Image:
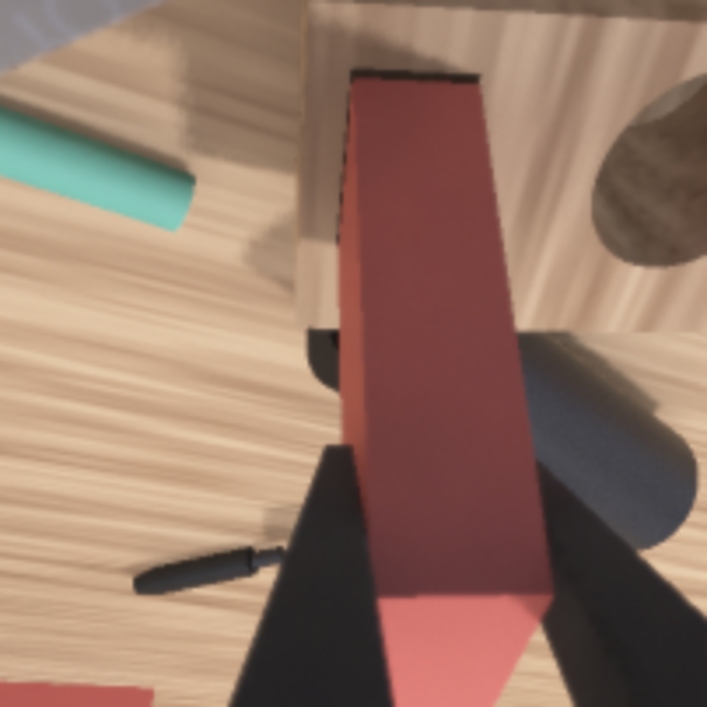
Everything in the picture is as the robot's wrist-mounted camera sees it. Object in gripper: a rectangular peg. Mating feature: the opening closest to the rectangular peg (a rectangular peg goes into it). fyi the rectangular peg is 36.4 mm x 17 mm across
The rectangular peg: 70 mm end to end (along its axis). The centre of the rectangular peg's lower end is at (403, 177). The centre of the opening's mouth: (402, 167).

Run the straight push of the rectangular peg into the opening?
Yes. It's lined up and straight, so guide it straight in.
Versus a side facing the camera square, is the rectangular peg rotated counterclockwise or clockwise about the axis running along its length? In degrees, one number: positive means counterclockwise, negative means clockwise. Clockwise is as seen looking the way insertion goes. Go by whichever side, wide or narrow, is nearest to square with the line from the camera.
-8.8
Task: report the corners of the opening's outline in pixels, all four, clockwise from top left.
(351, 67), (481, 74), (444, 249), (335, 247)
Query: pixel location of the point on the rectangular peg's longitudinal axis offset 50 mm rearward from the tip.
(425, 488)
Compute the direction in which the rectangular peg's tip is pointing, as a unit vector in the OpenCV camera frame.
[-0.07, -0.78, 0.62]
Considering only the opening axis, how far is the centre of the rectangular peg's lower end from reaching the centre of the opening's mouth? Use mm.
2 mm
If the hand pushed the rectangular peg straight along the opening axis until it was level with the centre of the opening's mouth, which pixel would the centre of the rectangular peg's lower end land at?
(402, 167)
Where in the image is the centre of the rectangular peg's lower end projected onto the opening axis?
(403, 177)
